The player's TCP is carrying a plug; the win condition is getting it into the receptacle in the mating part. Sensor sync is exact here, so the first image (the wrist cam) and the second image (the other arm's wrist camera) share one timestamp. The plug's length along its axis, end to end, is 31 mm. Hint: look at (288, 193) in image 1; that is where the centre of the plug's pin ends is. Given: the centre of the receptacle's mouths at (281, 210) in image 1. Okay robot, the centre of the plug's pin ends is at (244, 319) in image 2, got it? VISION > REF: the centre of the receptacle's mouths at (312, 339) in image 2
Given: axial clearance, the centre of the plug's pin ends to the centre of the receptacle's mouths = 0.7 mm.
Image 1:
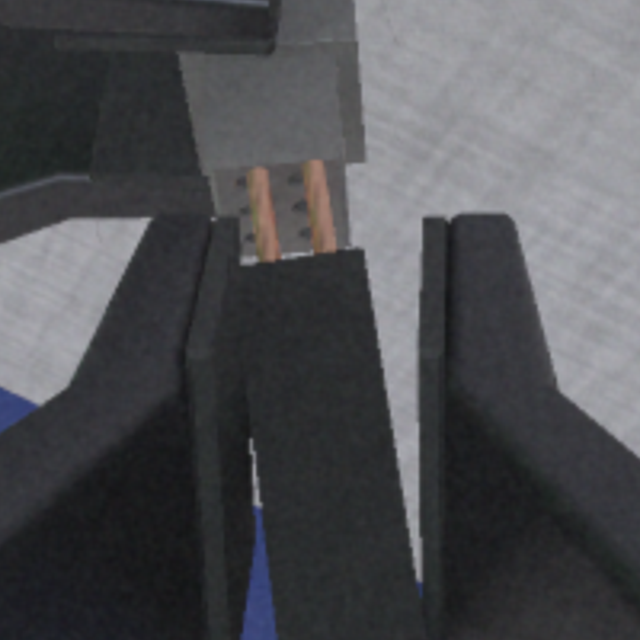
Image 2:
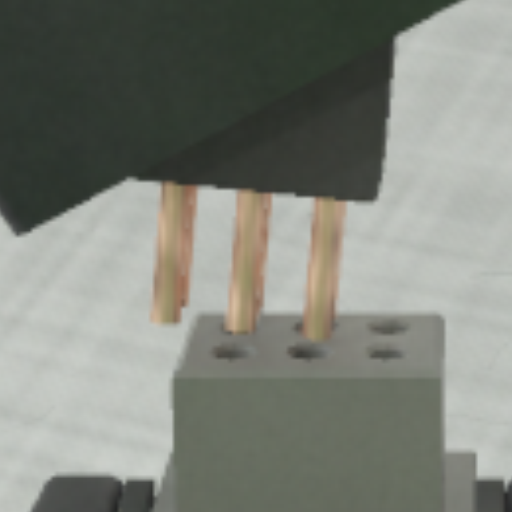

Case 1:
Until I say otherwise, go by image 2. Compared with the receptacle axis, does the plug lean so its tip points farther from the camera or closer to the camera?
closer

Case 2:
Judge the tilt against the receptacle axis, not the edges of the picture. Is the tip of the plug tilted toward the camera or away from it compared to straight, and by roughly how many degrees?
Toward the camera, 3.9°

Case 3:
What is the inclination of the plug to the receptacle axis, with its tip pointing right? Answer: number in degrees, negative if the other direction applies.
-6.2

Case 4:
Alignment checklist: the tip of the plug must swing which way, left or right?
right

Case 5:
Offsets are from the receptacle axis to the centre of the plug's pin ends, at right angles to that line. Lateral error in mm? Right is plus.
-3.1 mm

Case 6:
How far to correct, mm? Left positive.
-3.1 mm

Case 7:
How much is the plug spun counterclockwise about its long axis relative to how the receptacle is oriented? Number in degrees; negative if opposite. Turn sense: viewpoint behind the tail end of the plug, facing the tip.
0.0

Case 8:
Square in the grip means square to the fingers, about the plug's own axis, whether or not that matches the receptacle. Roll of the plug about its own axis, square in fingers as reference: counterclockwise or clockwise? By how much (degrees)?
clockwise, 0.8 deg

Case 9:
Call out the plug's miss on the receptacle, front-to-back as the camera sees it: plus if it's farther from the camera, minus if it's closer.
+0.9 mm
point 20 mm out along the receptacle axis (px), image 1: (295, 499)
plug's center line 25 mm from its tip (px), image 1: (343, 580)
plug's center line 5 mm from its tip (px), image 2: (253, 215)
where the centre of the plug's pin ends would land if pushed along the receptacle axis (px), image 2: (244, 334)
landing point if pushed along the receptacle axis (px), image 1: (288, 183)

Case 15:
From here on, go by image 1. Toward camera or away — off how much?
3.2 mm toward the camera.

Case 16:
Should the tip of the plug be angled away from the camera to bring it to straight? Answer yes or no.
yes
